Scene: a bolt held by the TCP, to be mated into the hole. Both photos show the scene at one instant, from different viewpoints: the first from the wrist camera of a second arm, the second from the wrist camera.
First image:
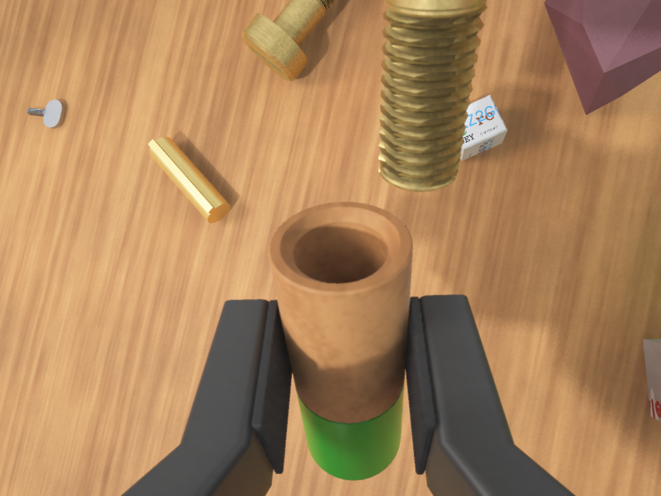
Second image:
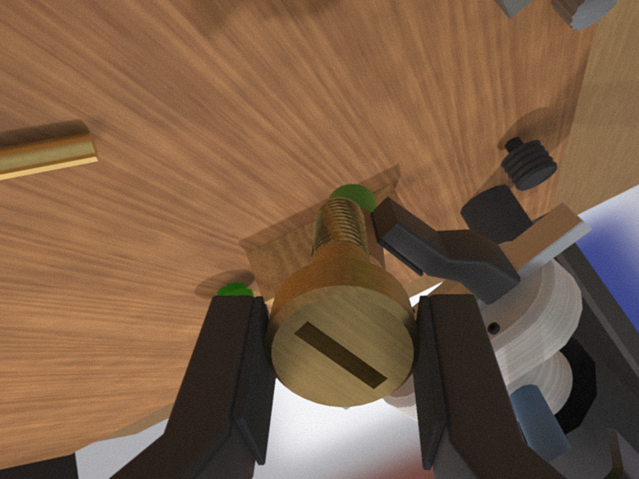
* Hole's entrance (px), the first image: (339, 241)
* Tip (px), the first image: (417, 171)
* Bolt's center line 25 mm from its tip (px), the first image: (430, 39)
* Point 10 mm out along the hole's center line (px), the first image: (336, 192)
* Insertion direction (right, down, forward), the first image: [0.07, 0.76, 0.64]
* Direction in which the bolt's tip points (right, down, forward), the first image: [0.04, 0.75, 0.66]
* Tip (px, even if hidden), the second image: (339, 218)
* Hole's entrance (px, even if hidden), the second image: (351, 280)
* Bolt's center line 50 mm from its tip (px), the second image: (341, 312)
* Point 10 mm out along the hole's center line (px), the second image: (350, 296)
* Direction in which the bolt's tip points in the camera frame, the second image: [0.03, -0.45, 0.89]
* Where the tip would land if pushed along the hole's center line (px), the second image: (339, 216)
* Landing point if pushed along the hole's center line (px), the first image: (417, 178)

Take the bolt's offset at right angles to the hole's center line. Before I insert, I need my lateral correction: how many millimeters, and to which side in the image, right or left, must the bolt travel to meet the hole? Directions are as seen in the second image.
4.7 mm, right

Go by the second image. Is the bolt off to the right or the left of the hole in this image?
The left

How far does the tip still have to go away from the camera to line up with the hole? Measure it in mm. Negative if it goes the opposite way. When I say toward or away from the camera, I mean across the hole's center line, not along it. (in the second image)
24.2

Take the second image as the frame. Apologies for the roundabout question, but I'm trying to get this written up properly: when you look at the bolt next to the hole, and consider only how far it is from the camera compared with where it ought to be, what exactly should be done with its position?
Move it farther from the camera

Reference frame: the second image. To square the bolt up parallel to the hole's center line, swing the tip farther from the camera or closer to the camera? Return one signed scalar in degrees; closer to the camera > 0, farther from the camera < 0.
0

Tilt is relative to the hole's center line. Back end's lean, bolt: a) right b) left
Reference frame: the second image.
a

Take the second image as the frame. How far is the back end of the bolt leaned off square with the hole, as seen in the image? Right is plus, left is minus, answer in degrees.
2°
